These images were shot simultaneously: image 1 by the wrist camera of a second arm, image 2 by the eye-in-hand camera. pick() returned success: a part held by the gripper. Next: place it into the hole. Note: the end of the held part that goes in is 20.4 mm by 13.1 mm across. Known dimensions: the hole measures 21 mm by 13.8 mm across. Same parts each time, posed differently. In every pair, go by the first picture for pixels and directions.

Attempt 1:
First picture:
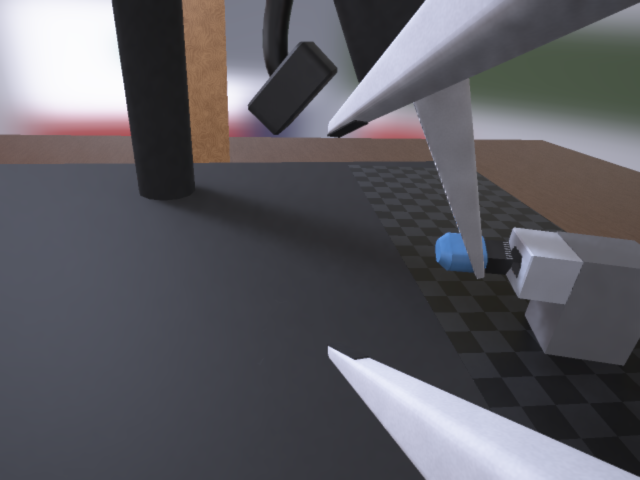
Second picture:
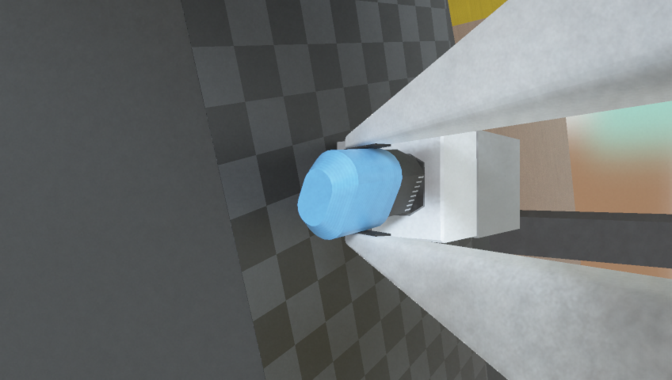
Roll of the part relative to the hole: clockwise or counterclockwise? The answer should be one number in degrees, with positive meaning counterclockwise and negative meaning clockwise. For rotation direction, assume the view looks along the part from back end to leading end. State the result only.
-27

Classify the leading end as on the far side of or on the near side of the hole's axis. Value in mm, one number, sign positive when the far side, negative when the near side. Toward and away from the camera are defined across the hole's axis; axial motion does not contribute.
-0.7

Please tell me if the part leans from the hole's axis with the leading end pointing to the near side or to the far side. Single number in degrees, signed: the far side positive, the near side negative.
4

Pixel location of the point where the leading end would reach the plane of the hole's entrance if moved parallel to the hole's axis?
(516, 257)

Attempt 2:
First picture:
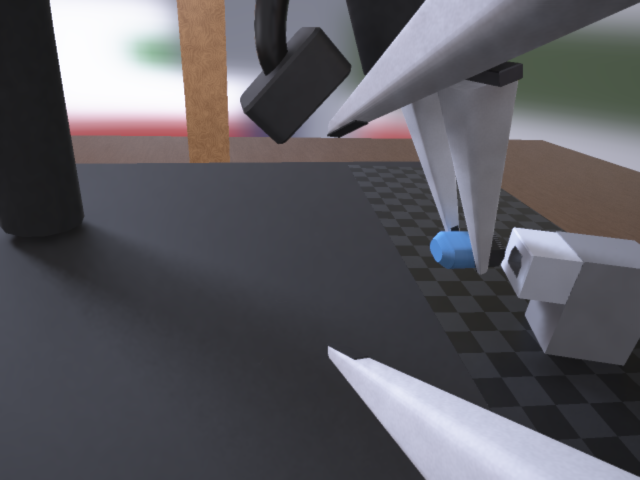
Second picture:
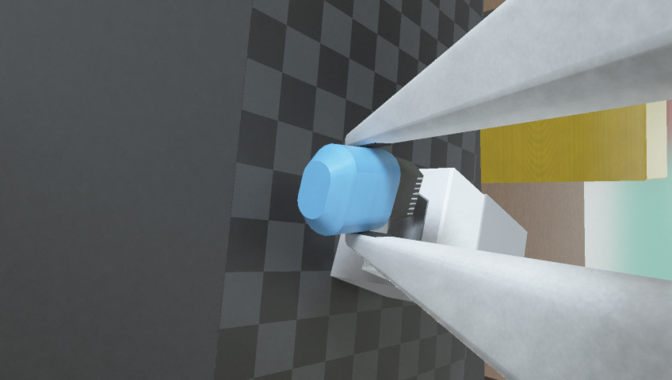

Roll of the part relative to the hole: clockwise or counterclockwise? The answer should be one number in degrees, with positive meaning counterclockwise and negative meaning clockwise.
-18

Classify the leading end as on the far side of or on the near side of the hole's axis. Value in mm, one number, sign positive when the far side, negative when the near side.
5.0

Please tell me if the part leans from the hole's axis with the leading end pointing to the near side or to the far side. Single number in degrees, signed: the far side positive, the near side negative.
20

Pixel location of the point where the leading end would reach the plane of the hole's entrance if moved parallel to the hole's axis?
(513, 250)

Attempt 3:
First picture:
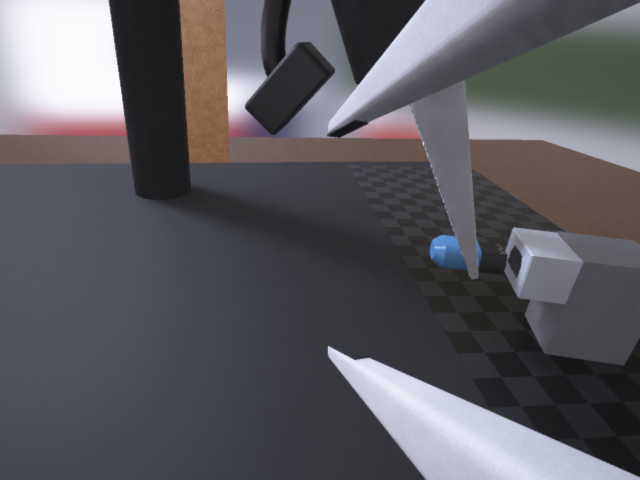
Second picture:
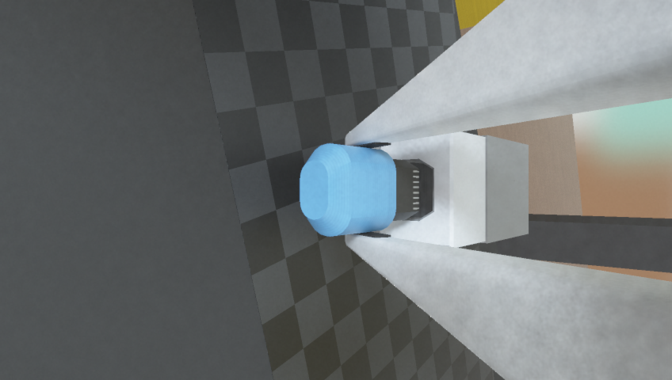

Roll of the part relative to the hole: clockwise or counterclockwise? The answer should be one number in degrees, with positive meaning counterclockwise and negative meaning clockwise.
0

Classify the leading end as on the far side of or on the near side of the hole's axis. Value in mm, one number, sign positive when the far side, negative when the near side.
0.0

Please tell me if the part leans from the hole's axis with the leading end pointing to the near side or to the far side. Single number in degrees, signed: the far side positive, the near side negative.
0

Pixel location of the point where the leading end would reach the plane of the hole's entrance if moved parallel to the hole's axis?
(515, 260)

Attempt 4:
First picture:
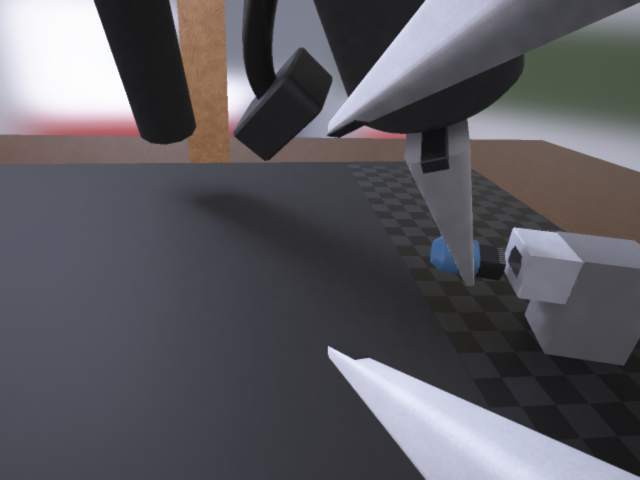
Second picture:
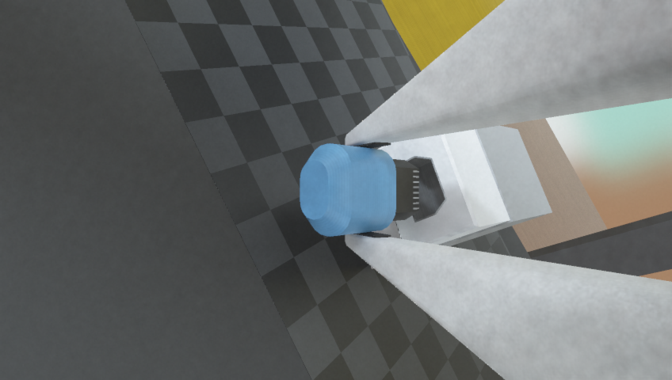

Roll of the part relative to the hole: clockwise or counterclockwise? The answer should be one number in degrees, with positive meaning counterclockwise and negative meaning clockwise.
-21

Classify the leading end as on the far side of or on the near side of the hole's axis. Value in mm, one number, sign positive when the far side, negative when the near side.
1.4

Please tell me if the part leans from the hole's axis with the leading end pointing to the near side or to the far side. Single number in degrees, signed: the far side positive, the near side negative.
0

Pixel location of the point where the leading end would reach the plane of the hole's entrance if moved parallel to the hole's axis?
(513, 264)
